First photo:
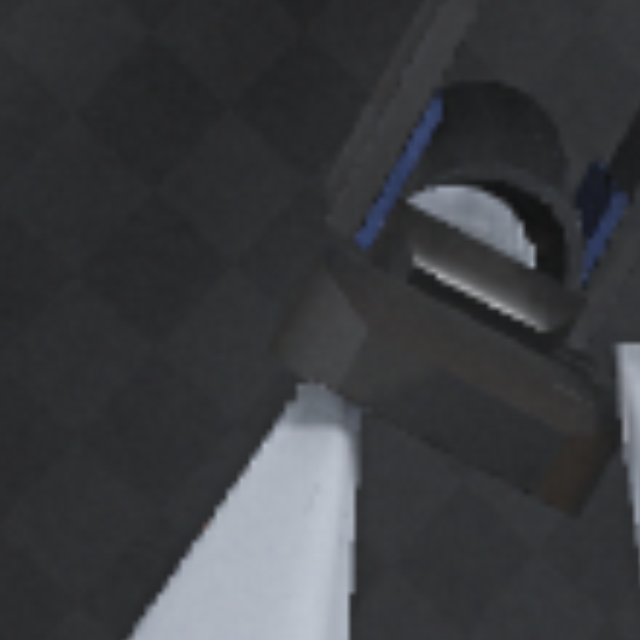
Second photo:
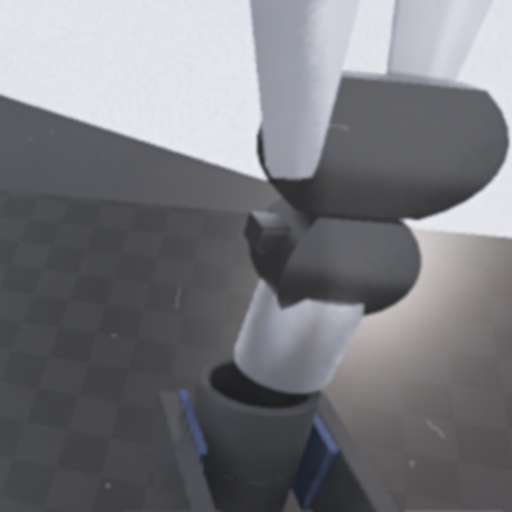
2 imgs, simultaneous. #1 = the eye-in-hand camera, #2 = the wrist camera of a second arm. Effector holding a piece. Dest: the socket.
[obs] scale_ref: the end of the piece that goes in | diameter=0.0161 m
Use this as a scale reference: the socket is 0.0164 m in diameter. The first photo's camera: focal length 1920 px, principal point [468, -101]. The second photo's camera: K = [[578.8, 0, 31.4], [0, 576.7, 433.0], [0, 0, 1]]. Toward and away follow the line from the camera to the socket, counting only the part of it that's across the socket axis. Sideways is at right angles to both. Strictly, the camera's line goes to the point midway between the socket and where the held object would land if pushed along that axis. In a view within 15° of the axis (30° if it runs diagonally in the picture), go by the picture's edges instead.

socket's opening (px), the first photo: [486, 259]
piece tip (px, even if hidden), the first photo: [452, 263]
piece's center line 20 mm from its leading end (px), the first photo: [452, 324]
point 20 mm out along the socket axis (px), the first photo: [495, 347]
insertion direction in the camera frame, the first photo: [-0.03, -0.21, 0.98]
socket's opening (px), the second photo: [258, 382]
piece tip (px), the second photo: [280, 366]
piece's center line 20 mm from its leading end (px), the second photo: [328, 254]
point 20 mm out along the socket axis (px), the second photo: [287, 268]
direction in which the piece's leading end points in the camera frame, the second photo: [-0.08, 0.75, 0.65]
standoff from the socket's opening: 3 mm
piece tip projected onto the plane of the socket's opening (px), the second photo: [276, 379]
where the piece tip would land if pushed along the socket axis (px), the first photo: [452, 253]
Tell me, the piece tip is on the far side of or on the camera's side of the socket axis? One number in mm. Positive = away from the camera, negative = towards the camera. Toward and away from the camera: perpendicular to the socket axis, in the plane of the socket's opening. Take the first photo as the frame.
-1
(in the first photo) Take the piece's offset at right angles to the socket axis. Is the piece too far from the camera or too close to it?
Too close to the camera, by 1 mm.
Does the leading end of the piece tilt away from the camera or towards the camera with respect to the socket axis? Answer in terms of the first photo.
away
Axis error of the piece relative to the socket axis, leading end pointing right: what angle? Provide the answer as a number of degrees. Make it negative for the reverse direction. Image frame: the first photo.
0.7
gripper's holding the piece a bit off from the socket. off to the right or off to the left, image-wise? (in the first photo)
to the left
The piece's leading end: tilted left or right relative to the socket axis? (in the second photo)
left
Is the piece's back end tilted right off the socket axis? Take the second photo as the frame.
yes
